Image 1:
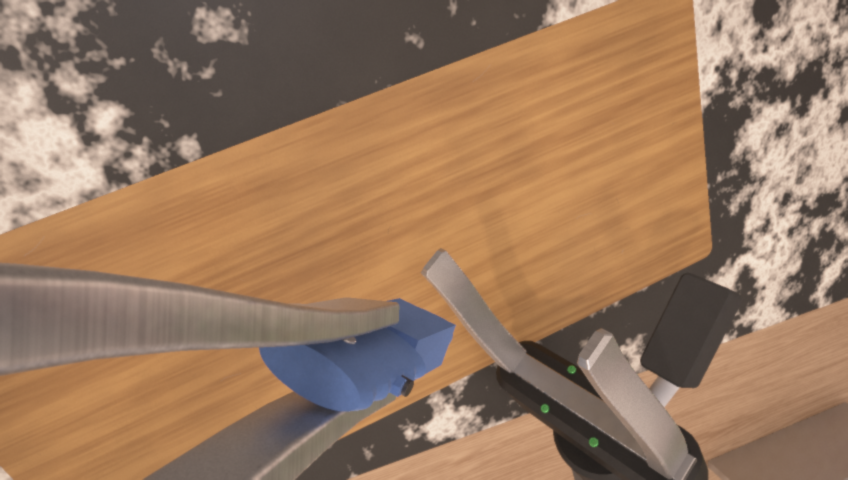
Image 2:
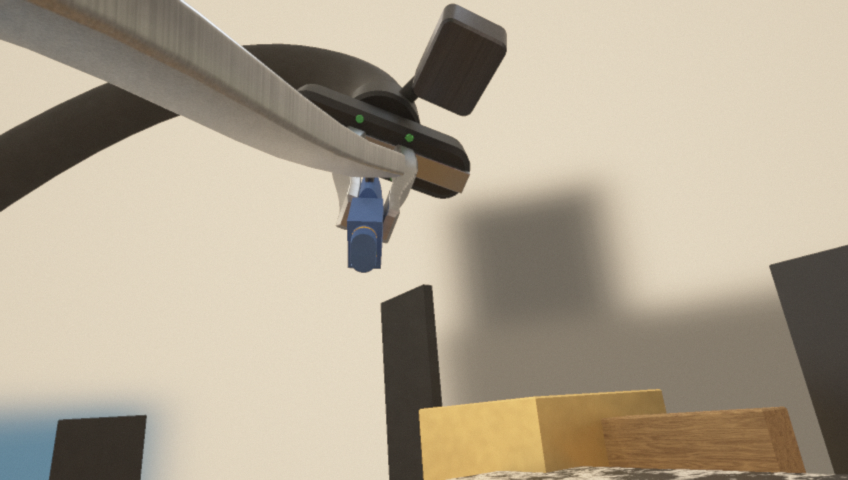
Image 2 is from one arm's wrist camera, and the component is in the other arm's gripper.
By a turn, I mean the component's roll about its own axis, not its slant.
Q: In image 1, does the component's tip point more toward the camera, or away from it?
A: Away
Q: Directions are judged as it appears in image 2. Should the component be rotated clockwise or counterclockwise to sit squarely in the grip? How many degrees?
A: Clockwise, 19 deg
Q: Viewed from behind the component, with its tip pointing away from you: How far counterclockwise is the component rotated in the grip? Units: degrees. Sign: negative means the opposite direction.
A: -19
